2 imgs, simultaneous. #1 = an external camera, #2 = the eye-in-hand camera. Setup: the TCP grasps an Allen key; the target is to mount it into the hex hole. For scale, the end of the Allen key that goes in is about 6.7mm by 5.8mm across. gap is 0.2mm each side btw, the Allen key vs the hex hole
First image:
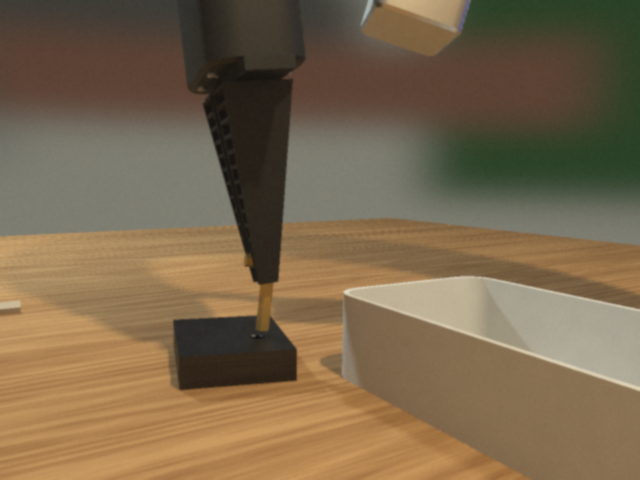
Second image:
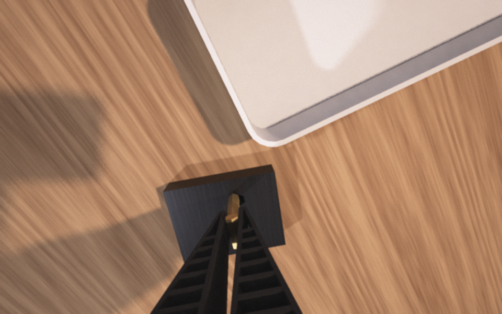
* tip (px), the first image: (262, 330)
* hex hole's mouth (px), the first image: (256, 336)
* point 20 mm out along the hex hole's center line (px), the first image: (256, 296)
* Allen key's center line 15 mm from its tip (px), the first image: (265, 300)
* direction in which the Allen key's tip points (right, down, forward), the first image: [-0.11, 0.99, 0.11]
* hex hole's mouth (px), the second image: (239, 200)
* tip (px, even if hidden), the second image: (233, 198)
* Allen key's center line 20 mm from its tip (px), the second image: (233, 211)
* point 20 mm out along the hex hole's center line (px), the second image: (239, 216)
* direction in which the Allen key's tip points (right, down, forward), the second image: [-0.07, -0.19, 0.98]
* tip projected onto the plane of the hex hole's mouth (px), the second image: (233, 196)
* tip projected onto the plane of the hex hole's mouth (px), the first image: (262, 335)

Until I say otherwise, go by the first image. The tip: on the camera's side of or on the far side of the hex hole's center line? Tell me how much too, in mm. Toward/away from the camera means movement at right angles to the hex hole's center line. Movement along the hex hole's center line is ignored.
3.2 mm to the far side

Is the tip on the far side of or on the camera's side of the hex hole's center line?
far side

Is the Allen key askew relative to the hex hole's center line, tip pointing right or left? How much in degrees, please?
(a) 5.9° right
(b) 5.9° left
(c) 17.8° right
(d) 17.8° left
b

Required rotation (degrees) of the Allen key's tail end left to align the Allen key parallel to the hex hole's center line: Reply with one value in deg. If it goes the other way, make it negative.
5.9

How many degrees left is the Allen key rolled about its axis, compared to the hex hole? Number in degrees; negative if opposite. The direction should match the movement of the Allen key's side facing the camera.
-3.7

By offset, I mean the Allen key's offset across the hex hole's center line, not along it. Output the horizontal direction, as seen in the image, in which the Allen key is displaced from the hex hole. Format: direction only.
right

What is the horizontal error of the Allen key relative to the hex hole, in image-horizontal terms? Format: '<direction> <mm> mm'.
right 2.5 mm
